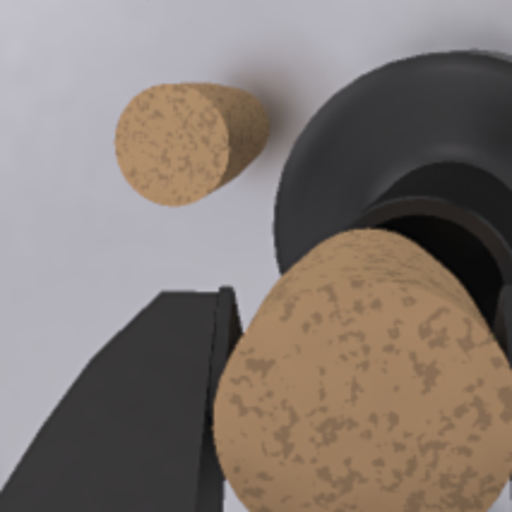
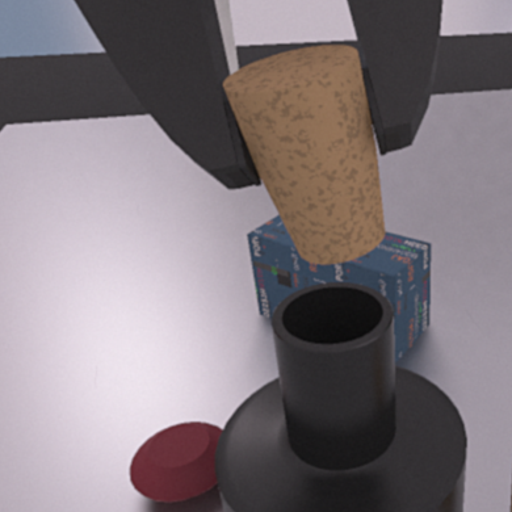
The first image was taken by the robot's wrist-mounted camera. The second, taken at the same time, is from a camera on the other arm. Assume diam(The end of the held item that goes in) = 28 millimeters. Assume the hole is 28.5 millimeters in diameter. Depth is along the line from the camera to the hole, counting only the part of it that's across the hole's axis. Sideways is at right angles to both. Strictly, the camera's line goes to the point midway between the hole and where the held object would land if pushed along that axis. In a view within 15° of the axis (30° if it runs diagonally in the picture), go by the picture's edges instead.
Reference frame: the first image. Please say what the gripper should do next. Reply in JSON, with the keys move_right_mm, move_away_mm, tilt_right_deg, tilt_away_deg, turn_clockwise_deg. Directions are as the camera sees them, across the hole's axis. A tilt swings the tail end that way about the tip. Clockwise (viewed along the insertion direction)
{"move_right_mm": 6.0, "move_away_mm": 3.1, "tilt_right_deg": -9, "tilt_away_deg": 6, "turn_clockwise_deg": 0}
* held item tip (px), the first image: (367, 308)
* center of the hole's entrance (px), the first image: (420, 297)
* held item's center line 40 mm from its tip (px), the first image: (367, 415)
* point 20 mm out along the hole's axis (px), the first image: (401, 334)
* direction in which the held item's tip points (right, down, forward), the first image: [0.00, -0.22, 0.98]
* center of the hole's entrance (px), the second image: (332, 313)
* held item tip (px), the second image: (341, 239)
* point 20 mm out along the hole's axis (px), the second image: (327, 252)
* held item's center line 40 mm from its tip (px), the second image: (296, 85)
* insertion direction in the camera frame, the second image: [-0.01, 0.85, 0.53]
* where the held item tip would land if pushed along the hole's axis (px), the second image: (347, 323)
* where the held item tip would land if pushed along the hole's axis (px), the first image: (398, 264)
